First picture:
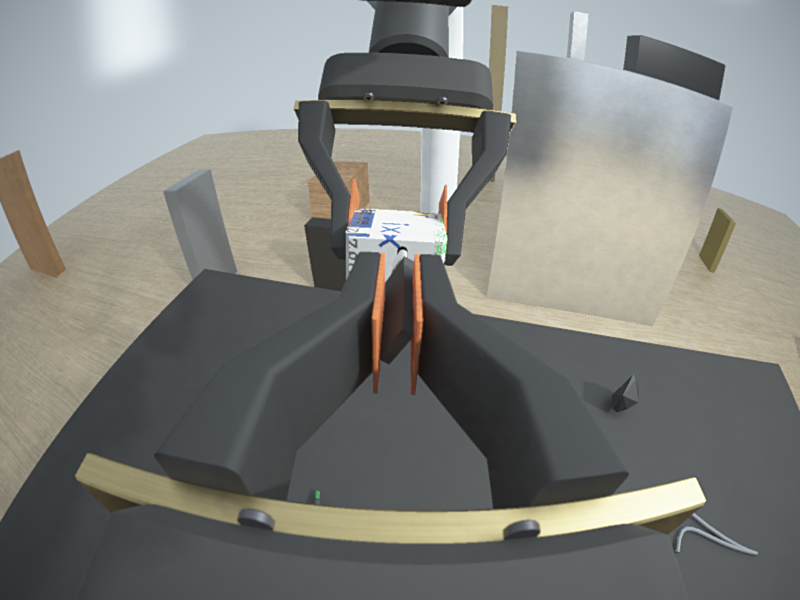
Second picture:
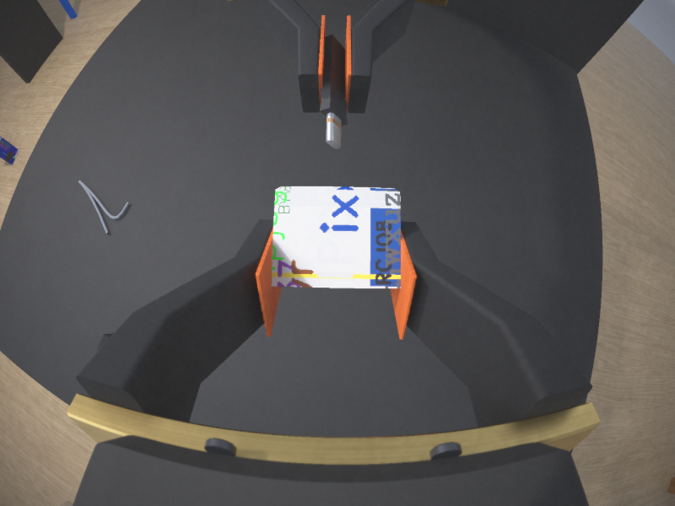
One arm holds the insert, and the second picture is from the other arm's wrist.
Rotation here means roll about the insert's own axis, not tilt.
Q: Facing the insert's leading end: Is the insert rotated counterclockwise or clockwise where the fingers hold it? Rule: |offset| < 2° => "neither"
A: counterclockwise
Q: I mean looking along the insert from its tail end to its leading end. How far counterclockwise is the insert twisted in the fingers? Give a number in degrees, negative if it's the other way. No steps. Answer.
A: -30
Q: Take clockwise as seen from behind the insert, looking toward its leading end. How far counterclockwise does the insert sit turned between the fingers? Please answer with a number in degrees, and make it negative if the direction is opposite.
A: -30
